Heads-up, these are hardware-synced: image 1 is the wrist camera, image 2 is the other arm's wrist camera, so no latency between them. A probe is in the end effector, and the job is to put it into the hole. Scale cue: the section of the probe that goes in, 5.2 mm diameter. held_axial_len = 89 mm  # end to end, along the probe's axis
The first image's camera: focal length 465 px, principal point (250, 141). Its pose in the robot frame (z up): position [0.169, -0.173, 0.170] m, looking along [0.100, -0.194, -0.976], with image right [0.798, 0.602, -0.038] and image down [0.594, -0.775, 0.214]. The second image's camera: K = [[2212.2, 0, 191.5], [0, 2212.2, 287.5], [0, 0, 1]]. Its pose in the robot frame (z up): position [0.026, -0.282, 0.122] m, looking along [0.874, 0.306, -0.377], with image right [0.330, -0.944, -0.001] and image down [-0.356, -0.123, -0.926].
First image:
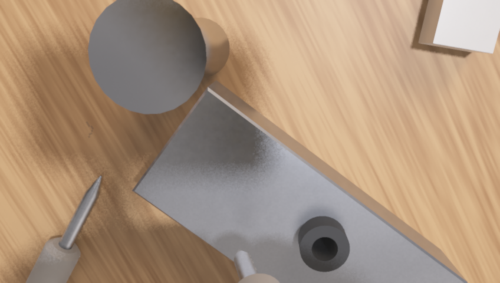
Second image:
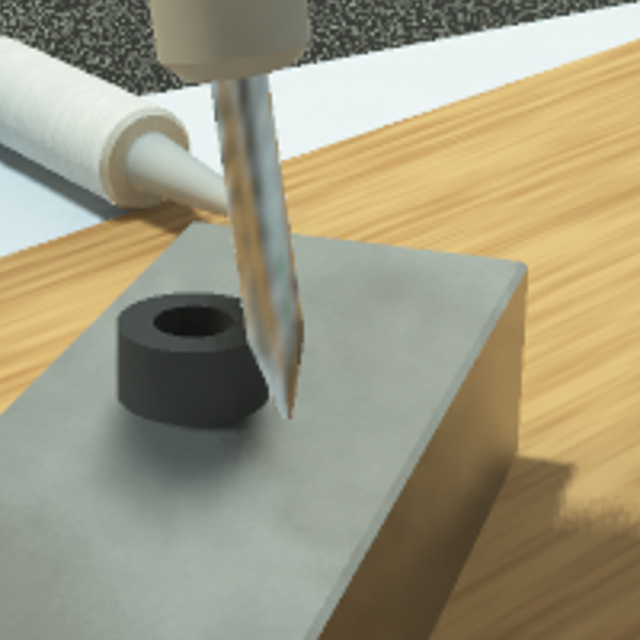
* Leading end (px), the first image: (239, 250)
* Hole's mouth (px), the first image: (324, 249)
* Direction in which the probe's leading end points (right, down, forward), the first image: [-0.16, -0.12, 0.98]
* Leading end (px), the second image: (287, 418)
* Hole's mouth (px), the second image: (193, 321)
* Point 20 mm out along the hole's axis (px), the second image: (192, 135)
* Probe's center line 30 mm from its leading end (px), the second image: (241, 95)
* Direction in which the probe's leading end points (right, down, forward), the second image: [0.15, 0.96, 0.22]
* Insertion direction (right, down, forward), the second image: [0.00, 0.93, 0.38]
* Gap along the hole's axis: 0.001 m
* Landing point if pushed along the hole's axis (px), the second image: (287, 430)
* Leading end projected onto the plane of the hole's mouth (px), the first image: (239, 249)
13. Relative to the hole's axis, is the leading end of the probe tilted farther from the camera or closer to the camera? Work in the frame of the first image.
Farther
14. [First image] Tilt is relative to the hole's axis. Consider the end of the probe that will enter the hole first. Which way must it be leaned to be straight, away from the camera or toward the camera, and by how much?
Toward the camera, 4°
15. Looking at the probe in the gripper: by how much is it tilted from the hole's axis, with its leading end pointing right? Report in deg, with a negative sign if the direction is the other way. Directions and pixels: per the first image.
-11
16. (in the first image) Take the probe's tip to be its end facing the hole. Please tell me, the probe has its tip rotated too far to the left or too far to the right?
Too far to the left.
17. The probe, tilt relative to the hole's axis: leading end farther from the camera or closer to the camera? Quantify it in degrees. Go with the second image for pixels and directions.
Closer, 9 degrees
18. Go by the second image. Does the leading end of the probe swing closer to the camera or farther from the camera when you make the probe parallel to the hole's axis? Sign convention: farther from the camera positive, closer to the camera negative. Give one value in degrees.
9
